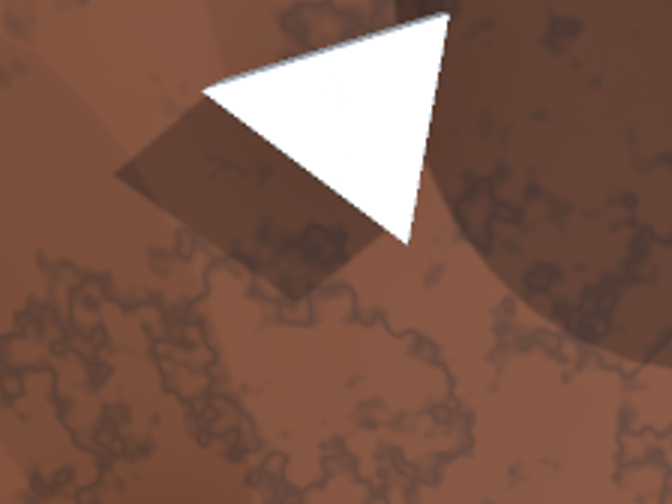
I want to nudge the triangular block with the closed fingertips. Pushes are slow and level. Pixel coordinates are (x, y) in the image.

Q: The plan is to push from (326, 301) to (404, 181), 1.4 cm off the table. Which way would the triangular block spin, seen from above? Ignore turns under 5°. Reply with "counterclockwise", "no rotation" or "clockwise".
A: counterclockwise
